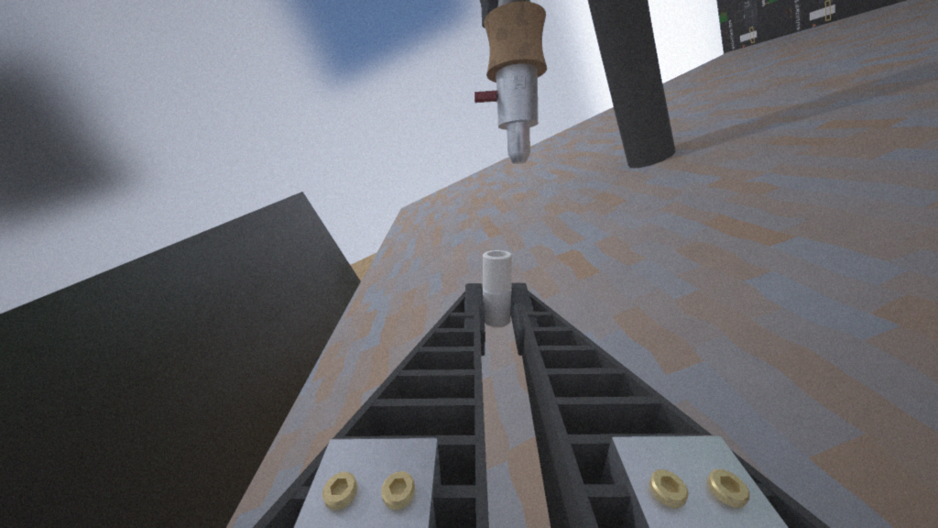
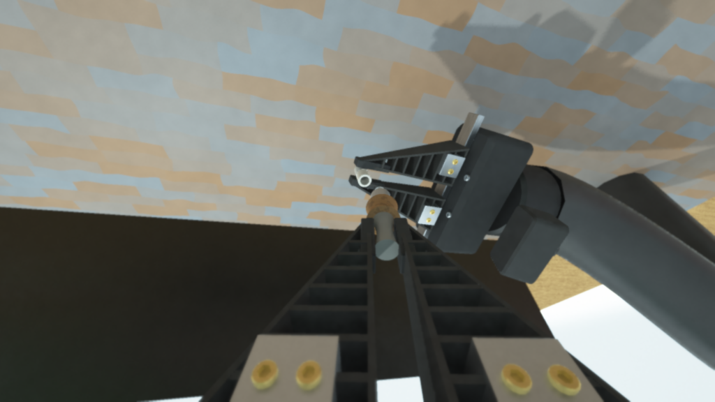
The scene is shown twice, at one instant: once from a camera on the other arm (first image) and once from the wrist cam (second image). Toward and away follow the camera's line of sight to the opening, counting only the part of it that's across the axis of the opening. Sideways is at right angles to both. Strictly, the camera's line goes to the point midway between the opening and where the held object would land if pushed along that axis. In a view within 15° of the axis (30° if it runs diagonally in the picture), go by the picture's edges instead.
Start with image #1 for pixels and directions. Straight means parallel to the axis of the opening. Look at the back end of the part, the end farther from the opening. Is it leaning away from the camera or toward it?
Away
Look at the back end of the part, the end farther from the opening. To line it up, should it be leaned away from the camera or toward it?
Toward it
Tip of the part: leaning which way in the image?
Right
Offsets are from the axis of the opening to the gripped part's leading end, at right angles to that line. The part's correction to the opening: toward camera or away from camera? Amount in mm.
Away from camera, 2.4 mm.
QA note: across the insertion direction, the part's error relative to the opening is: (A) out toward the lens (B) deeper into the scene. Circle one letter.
A
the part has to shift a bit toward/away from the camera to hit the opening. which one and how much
away, 2.4 mm
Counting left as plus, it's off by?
-6.0 mm
